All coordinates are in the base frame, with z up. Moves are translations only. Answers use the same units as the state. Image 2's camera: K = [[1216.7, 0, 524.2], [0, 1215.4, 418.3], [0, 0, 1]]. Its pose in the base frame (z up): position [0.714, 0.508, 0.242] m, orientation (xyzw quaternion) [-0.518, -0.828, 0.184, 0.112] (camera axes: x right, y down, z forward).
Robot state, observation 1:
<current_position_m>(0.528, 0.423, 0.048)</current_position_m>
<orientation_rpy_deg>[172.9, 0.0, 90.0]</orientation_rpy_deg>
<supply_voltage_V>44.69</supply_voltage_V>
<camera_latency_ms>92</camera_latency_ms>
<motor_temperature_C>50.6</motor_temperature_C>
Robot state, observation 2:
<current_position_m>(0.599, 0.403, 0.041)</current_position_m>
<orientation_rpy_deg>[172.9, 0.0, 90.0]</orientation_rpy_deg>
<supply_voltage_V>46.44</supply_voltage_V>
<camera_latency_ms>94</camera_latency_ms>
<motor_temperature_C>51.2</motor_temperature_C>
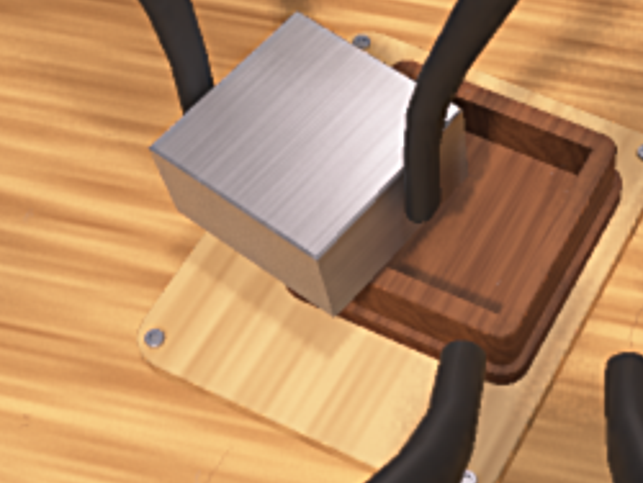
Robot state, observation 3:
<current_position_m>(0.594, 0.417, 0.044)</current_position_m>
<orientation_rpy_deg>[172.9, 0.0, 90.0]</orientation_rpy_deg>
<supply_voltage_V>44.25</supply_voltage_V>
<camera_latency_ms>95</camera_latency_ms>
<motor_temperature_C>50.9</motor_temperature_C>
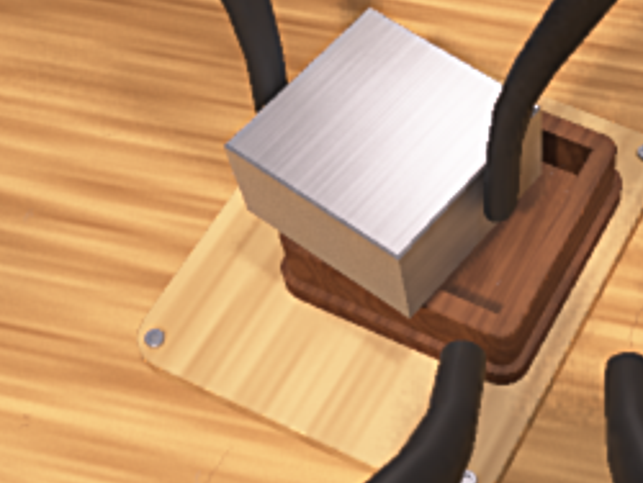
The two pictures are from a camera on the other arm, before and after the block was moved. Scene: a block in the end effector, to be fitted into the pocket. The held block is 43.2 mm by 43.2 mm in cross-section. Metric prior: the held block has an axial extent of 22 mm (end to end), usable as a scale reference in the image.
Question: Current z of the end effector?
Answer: 0.044 m
